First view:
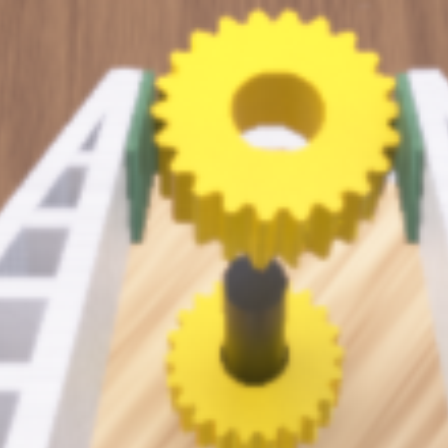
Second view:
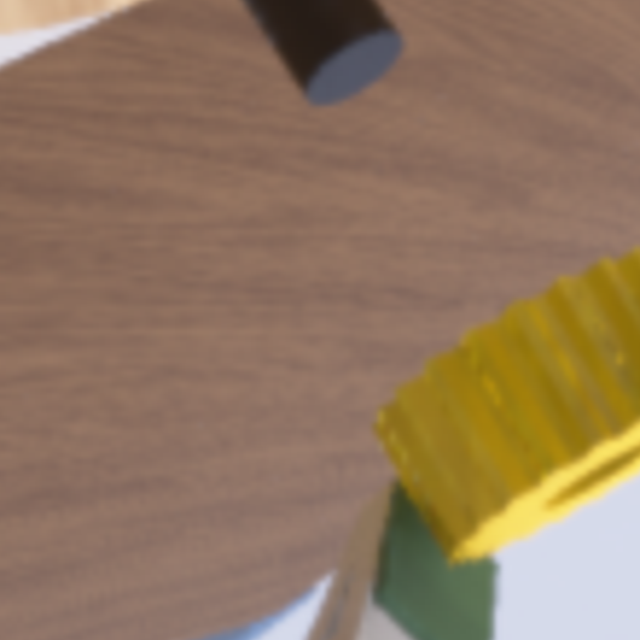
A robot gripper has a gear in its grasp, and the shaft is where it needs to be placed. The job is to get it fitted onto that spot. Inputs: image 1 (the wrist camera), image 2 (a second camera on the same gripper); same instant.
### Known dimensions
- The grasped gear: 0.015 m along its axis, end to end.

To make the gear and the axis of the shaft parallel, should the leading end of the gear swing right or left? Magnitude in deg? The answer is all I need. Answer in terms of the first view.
Right, 3°
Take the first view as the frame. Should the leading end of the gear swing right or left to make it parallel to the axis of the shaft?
Right
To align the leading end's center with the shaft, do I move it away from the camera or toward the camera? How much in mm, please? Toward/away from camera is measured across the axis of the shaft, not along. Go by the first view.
Toward, 3.7 mm
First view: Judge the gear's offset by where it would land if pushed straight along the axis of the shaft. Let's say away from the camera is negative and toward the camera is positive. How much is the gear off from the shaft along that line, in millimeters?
-3.7 mm
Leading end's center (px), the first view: (271, 165)
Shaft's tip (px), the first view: (255, 281)
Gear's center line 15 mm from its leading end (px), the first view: (278, 111)
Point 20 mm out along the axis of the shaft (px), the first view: (255, 225)
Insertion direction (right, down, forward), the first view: [-0.02, 0.53, 0.85]
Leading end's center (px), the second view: (523, 344)
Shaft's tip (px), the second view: (355, 70)
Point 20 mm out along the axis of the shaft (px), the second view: (462, 230)
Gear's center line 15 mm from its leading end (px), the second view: (598, 470)
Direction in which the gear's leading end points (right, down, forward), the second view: [-0.51, -0.85, 0.12]
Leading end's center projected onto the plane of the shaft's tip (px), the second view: (354, 89)
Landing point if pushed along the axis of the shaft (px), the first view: (268, 262)
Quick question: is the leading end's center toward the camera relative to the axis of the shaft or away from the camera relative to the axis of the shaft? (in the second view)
Away
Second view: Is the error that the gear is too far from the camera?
Yes
